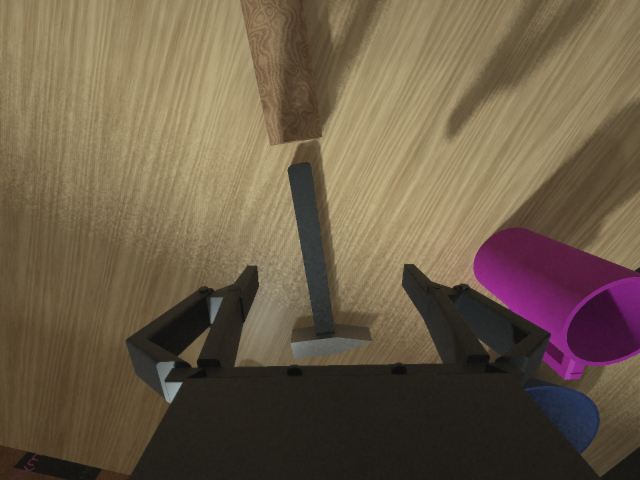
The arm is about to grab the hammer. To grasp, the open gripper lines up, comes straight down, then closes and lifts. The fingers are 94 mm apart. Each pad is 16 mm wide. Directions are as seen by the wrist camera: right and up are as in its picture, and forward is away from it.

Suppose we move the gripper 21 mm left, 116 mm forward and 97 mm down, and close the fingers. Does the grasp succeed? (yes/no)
no

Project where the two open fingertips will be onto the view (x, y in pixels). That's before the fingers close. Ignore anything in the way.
(264, 350) and (349, 348)

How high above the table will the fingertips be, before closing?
7 mm

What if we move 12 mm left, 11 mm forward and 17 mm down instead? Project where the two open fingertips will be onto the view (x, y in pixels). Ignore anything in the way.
(245, 298) and (380, 296)

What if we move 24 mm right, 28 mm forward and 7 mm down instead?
(299, 280) and (422, 279)

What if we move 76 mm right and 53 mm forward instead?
(362, 267) and (471, 266)

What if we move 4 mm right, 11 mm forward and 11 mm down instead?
(267, 290) and (402, 289)

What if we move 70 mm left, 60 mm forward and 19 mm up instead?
(195, 244) and (302, 243)

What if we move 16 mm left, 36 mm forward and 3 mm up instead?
(248, 266) and (367, 265)

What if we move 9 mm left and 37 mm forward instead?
(257, 269) and (376, 268)
